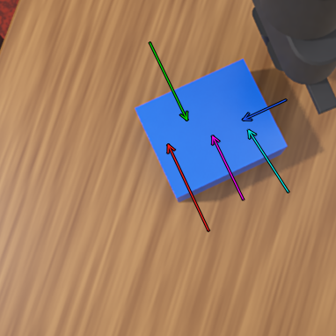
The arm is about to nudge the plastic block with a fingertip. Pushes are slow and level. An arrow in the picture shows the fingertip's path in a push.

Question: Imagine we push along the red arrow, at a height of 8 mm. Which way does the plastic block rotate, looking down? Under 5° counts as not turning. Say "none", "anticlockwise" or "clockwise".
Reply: clockwise
